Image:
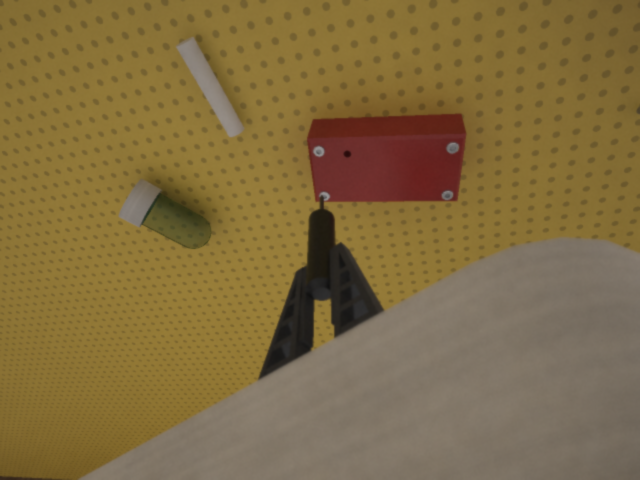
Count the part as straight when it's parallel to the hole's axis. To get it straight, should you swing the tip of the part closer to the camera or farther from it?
closer
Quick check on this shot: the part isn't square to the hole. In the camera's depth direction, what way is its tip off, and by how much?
Away from the camera, 6°
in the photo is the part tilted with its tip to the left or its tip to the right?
left
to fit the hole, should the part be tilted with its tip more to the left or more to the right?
right
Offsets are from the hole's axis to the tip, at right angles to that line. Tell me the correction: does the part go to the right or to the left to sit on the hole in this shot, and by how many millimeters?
To the right, 8 millimeters
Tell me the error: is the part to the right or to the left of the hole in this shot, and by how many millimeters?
To the left, 8 millimeters
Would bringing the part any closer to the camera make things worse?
Yes
